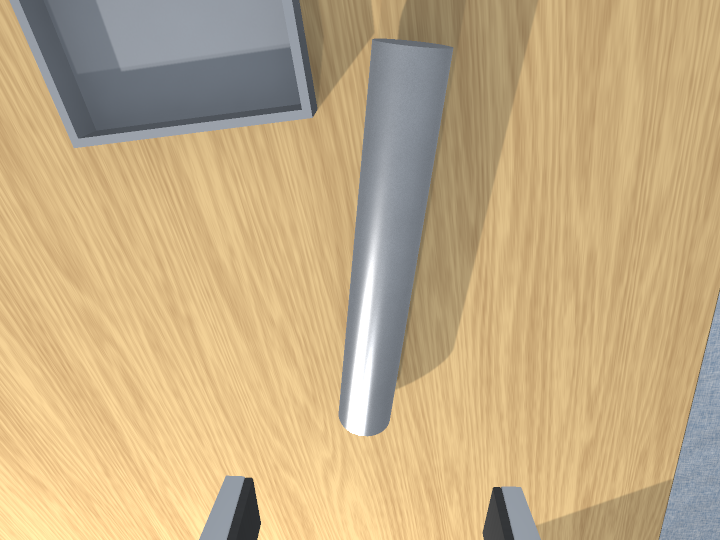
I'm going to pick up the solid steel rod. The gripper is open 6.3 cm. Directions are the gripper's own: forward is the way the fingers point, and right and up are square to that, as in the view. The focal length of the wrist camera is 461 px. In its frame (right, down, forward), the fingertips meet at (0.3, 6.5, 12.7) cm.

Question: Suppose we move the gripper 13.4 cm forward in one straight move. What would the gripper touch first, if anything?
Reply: Nothing

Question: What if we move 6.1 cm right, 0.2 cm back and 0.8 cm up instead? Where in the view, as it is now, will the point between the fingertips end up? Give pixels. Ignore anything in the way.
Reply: (607, 502)

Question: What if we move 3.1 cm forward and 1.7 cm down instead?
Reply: (372, 450)

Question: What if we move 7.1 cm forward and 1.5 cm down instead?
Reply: (374, 368)

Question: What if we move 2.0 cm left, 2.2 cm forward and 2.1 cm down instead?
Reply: (313, 478)
